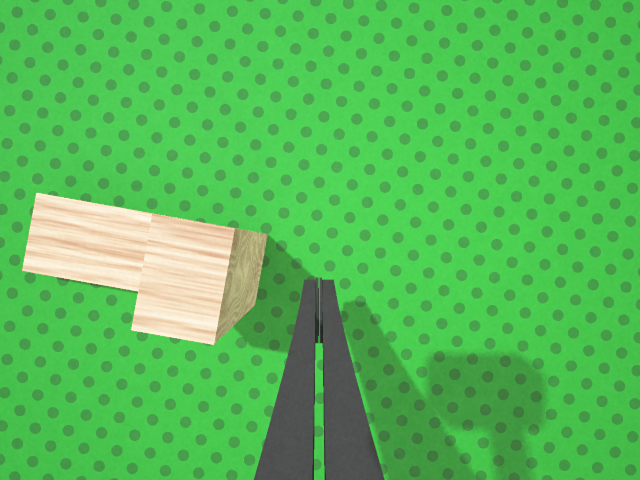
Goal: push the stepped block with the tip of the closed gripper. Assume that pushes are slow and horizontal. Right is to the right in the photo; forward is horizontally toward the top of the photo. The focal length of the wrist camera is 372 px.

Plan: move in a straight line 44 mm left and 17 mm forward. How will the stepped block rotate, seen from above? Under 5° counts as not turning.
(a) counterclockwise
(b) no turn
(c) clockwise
a

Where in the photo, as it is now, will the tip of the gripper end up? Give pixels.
(199, 241)

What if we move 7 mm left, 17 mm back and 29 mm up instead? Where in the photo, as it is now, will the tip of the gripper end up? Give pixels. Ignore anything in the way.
(294, 358)
